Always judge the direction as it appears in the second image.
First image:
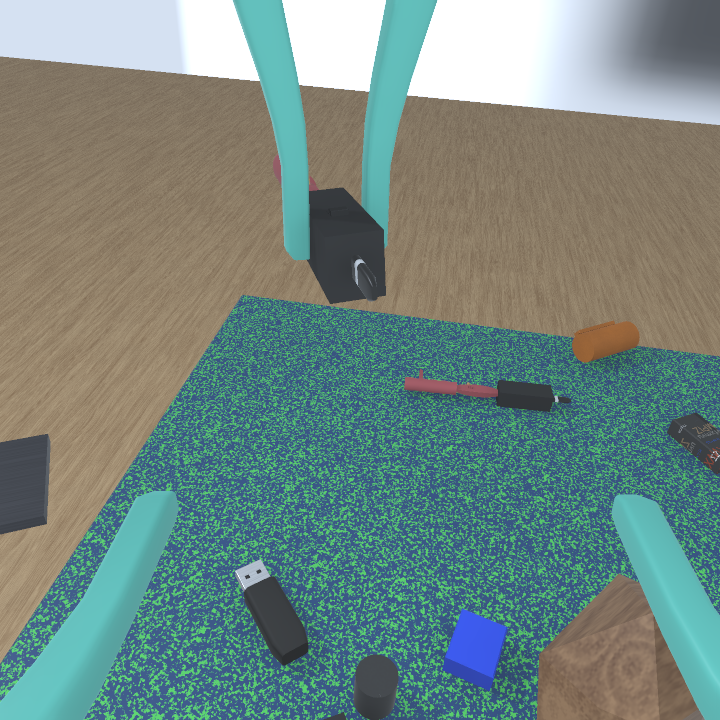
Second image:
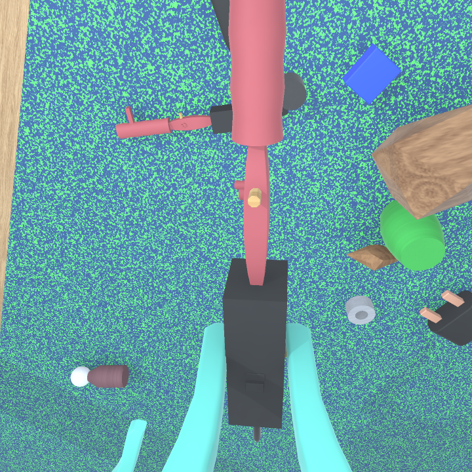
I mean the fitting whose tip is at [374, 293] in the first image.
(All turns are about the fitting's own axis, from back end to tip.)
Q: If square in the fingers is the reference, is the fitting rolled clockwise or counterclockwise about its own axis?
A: Clockwise

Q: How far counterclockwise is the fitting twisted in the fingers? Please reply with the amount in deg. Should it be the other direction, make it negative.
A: -4
